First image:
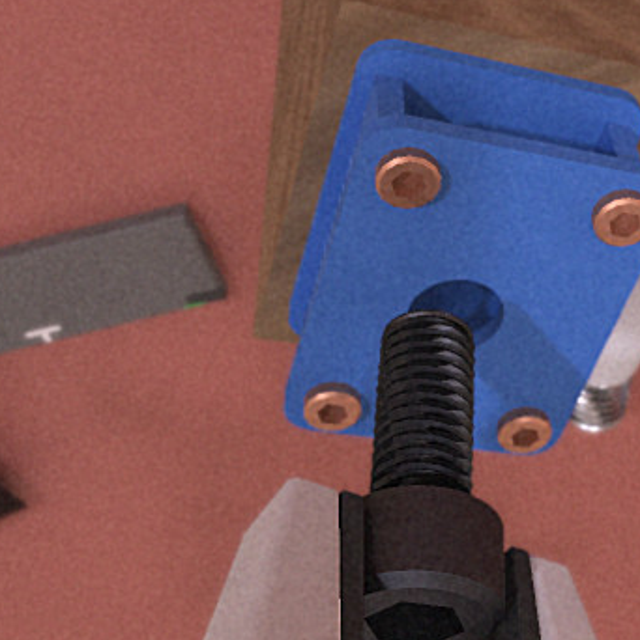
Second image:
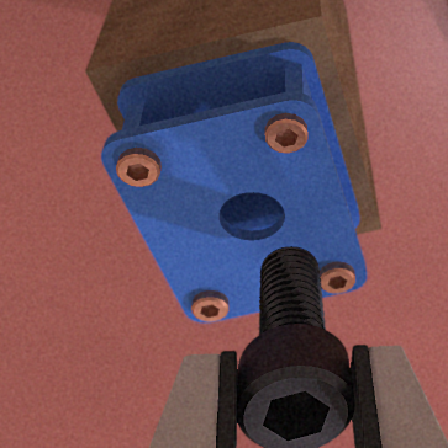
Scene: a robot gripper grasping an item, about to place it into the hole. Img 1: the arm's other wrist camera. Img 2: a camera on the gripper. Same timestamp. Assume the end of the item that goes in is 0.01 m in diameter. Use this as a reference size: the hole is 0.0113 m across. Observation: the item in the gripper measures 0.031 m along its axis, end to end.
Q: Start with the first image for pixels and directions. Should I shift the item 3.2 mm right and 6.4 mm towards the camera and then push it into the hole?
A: Not yet. That move goes the wrong way. Swing the item's back end 6.0° right and 7.4° towards the camera, pivoting on its tip. Shift the item 3.2 mm right and 6.4 mm away from the camera. Then slide it straight in.
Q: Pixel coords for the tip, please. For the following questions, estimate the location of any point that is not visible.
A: (428, 336)
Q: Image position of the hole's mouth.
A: (455, 316)
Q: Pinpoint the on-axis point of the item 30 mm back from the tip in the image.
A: (415, 611)
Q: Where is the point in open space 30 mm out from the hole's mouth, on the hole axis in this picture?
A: (480, 534)
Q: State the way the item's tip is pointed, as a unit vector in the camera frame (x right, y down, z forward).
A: [-0.03, -0.69, 0.72]
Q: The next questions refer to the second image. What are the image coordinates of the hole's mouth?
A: (252, 216)
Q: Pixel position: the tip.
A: (289, 269)
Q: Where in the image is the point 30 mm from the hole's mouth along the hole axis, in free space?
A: (246, 362)
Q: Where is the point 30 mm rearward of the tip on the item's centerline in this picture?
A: (296, 409)
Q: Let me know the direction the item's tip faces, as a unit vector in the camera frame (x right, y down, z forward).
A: [-0.13, -0.44, 0.89]
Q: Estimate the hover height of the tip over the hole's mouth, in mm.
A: 9.3 mm
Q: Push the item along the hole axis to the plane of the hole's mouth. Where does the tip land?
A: (288, 230)
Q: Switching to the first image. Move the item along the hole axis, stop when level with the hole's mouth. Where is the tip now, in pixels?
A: (423, 277)
